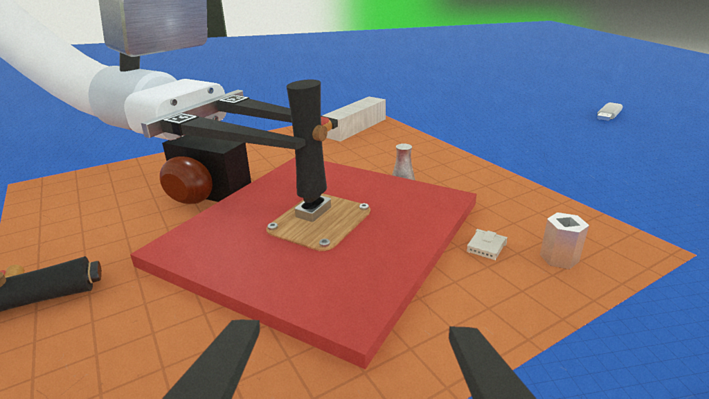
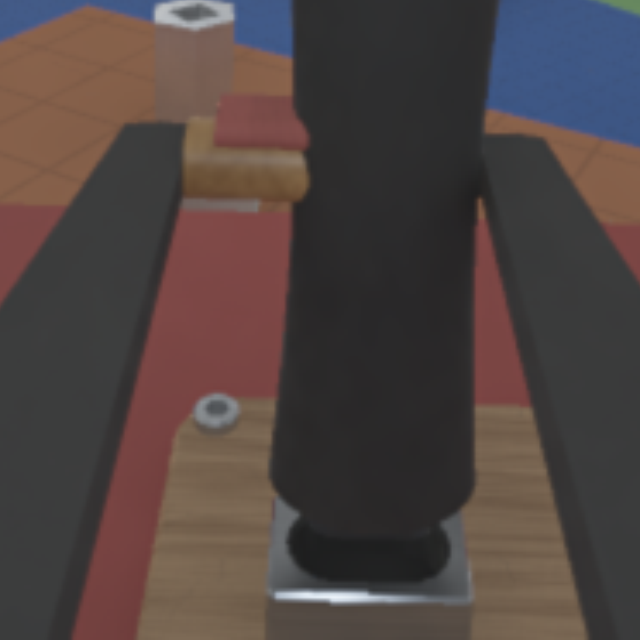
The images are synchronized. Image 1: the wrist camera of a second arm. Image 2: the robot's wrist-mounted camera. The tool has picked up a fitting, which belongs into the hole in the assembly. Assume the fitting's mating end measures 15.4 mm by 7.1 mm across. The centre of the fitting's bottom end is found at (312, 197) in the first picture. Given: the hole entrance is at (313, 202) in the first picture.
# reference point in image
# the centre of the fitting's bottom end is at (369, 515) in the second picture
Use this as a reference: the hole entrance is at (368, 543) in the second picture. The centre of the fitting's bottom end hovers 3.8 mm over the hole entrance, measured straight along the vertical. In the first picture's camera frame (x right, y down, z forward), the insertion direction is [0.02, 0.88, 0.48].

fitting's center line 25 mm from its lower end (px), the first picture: (309, 163)
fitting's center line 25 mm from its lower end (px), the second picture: (379, 320)
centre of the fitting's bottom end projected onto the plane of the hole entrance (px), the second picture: (368, 543)
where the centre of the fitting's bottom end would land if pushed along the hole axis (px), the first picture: (313, 202)
